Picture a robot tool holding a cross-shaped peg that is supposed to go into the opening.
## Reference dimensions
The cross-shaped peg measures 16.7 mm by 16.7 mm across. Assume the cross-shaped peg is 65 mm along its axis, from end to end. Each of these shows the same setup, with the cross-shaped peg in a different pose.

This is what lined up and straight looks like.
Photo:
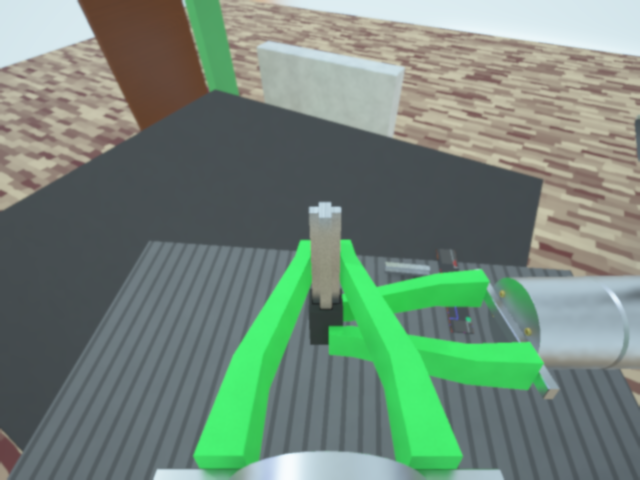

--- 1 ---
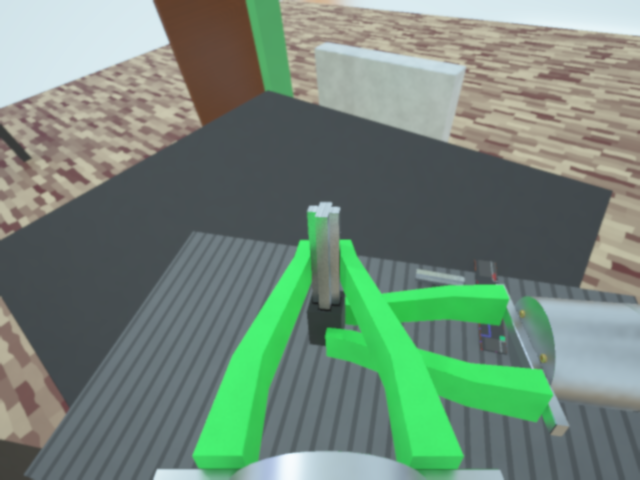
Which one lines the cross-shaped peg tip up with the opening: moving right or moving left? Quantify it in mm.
0.1 mm left

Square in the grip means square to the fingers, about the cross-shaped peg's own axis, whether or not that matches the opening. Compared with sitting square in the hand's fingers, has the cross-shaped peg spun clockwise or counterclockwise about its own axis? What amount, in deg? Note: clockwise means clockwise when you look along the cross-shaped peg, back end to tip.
10° clockwise

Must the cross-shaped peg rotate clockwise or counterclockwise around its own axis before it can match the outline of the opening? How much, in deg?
0°

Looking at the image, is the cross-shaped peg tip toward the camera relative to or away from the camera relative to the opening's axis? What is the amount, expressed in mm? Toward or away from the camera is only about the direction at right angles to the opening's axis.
0.5 mm away
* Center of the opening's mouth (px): (326, 300)
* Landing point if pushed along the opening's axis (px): (326, 300)
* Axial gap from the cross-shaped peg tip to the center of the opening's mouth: 0.6 mm

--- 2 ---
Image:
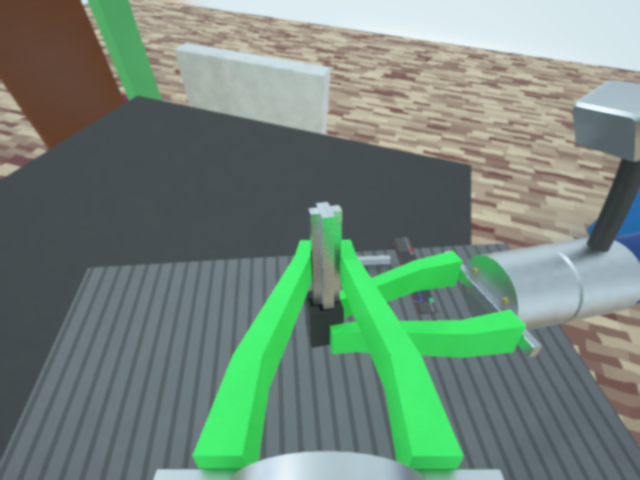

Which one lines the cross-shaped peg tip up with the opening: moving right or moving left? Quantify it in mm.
1.7 mm left

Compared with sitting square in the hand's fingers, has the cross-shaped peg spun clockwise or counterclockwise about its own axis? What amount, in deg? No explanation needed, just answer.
13° counterclockwise

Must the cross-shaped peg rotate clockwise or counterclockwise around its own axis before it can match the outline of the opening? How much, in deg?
0°

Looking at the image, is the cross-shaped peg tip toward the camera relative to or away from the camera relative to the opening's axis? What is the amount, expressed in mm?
0.4 mm away
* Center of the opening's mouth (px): (323, 299)
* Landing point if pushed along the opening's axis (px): (325, 299)
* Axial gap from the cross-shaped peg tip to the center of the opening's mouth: 0.2 mm

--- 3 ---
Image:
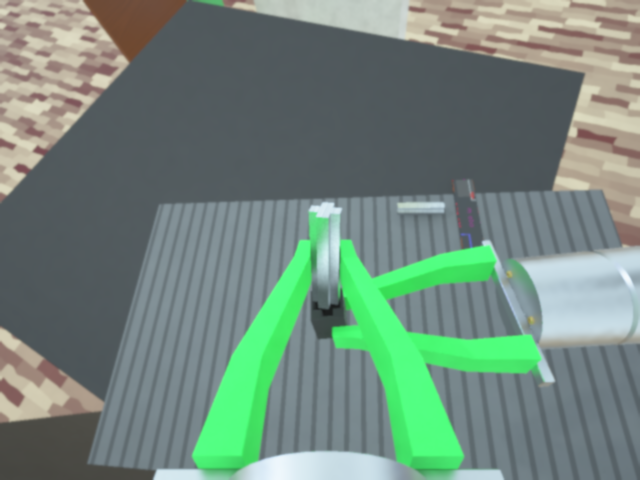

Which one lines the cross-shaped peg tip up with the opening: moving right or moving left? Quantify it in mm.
0.3 mm left

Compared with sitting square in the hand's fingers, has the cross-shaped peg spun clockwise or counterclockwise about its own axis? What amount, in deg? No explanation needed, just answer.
12° clockwise

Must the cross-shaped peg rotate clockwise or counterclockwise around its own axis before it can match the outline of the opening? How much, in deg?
12° counterclockwise
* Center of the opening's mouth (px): (326, 303)
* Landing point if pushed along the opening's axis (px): (327, 303)
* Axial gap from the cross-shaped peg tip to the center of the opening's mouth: 5.6 mm
